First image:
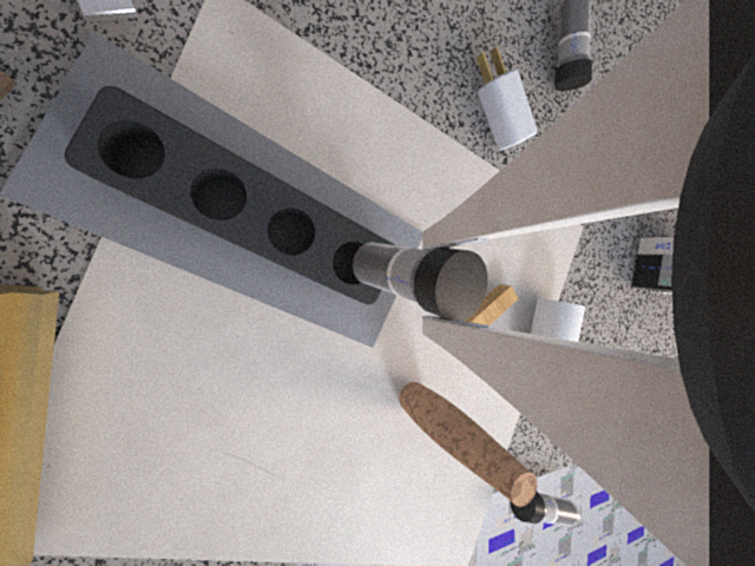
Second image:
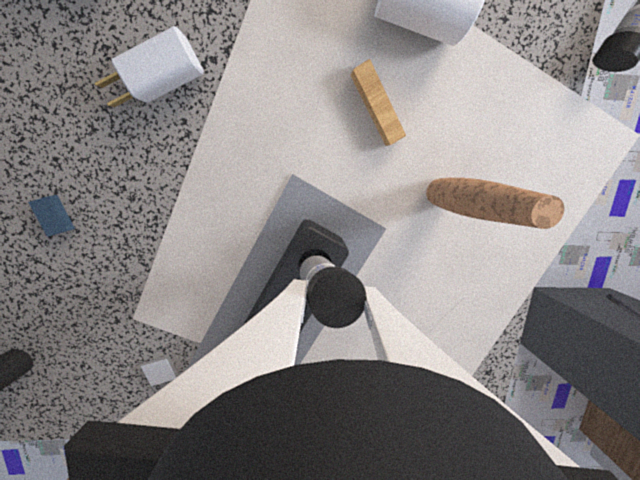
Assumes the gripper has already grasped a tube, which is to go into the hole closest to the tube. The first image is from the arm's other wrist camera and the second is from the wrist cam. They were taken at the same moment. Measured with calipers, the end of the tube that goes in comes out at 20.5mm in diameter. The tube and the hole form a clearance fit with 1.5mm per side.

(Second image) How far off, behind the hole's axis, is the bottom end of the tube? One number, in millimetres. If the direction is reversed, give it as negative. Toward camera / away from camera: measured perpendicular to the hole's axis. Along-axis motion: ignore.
-2.3
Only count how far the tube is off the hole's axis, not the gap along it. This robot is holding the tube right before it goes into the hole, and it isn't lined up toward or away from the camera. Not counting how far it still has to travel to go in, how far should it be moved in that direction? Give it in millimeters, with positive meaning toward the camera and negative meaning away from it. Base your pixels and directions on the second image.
-2.3 mm
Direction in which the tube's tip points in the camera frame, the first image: [-0.53, -0.18, 0.83]
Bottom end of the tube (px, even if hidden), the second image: (315, 271)
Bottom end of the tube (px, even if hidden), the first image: (370, 263)
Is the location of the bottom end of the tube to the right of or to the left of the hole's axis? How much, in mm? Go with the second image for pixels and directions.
0.0 mm
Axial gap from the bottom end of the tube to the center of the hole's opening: 19.0 mm
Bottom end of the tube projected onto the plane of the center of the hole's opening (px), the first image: (357, 262)
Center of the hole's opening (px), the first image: (353, 263)
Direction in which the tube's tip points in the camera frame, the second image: [-0.17, -0.09, 0.98]
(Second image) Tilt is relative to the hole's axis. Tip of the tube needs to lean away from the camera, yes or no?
No
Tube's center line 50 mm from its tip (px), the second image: (333, 293)
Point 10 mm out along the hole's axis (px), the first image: (360, 263)
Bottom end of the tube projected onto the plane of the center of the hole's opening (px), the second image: (314, 261)
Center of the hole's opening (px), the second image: (315, 264)
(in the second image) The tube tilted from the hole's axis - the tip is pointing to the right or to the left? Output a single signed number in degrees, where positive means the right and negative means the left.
-8
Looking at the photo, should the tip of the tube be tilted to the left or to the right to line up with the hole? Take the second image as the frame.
To the right.
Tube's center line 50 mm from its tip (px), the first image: (441, 281)
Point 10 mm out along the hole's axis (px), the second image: (315, 270)
